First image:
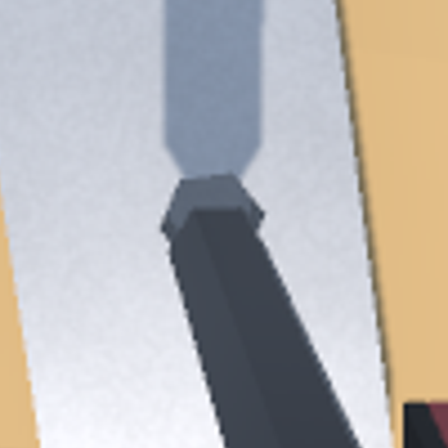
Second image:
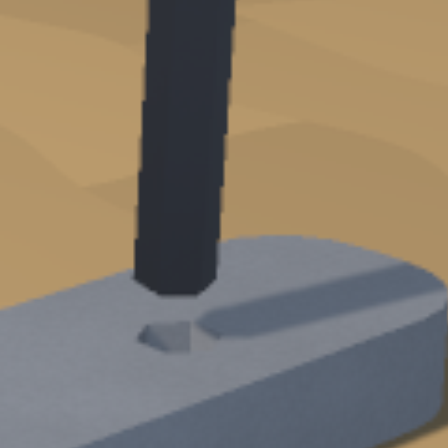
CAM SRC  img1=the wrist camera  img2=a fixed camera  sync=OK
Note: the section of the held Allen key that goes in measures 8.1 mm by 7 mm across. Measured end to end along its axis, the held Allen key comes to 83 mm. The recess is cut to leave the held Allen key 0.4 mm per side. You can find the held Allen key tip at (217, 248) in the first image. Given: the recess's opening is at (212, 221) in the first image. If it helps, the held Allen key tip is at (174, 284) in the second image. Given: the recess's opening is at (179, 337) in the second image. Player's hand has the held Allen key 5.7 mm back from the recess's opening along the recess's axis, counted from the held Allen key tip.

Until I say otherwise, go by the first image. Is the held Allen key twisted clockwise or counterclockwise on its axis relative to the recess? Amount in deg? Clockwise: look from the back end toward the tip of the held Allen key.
Clockwise, 8°
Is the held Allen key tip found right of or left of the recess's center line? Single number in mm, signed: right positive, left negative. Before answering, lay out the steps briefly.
Tip at (217, 248), recess at (212, 221)
Gap along the axis ≈ 5.7 mm
Pushed straight in, it lands at (213, 231)
Its miss has a component of 1.6 px right
Scale that way ≈ 12.04 px/mm
Offset = 1.6 / 12.04 = 0.1 mm
Final answer: +0.1
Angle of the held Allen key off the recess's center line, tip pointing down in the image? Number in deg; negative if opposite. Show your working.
Tip at (217, 248)
30 mm back along its center line: (257, 354)
If it were straight, that would be at (237, 356)
The difference has a component of 2.0 px up in the image
At about 14.35 px/mm, that's 2.0 / 14.35 = 0.1 mm
Its back end leans asin(0.1 / 30) = 0° that way
Final answer: 0
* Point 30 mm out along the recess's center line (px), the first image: (230, 320)
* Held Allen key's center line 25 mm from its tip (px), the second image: (190, 34)
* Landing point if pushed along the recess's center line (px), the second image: (173, 339)
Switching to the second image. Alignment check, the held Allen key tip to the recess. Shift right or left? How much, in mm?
Right, 0.6 mm
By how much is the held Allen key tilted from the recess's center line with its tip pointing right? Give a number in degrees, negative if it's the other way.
-2
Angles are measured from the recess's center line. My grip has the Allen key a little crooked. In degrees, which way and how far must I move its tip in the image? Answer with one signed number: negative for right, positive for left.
-2°
